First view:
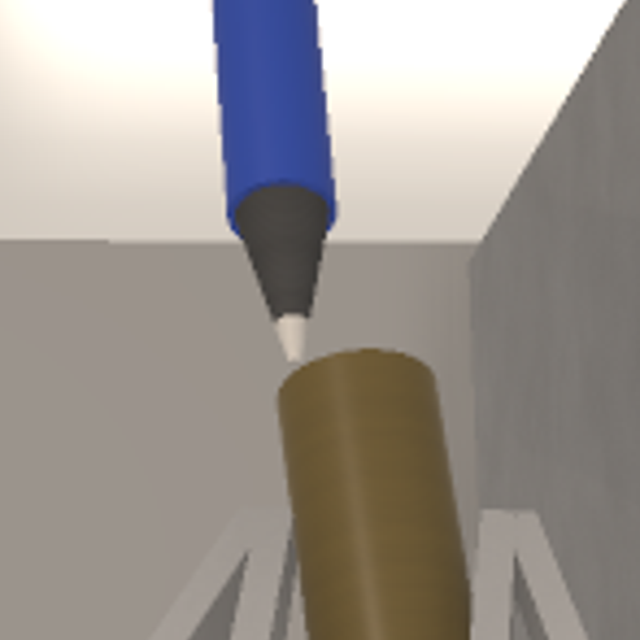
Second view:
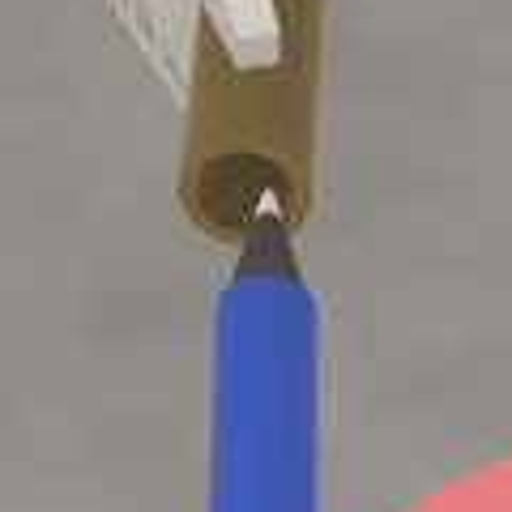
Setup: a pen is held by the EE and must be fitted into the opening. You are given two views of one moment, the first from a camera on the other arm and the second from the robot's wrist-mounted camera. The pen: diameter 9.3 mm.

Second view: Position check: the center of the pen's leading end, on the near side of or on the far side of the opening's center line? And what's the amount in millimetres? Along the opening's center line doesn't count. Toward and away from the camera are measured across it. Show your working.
The second view: leading end at (268, 194), opening at (245, 193)
The first view: leading end at (295, 362), opening at (357, 394)
Let g be the gap along the axis, d the offset away from the second view's camera, and s the offset to the right in the second view
s ≈ 2.2 mm
In the second view it looks -0.2 mm out along the axis: 0.64 g + 0.77 d - 0.01 s = -0.2
In the first view it looks -4.6 mm across the axis (right is positive): 1.0 d + 0.08 s = -4.6
Solving: g = 5.5 mm, d = -4.8 mm
Answer: Near side, 4.8 mm
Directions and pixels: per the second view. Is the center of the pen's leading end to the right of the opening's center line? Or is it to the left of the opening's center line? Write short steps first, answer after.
Leading end at (268, 194), opening at (245, 193)
Gap along the axis ≈ 5.4 mm
Pushed straight in, it lands at (271, 156)
Its miss has a component of 23.2 px right
Scale that way ≈ 10.59 px/mm
Offset = 23.2 / 10.59 = 2.2 mm
Answer: Right
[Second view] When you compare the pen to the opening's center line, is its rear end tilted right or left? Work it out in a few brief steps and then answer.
Leading end at (268, 194)
30 mm back along its center line: (264, 435)
If it were straight, that would be at (249, 425)
The difference has a component of 16.1 px right
At about 11.68 px/mm, that's 16.1 / 11.68 = 1.4 mm
Its rear end leans asin(1.4 / 30) = 3° that way, so its leading end points left
Answer: Right
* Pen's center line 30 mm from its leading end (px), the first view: (271, 82)
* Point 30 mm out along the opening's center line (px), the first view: (313, 98)
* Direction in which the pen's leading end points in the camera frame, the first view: [0.13, 0.88, -0.46]
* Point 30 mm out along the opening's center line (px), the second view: (224, 417)
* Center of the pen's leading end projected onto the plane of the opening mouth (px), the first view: (302, 419)
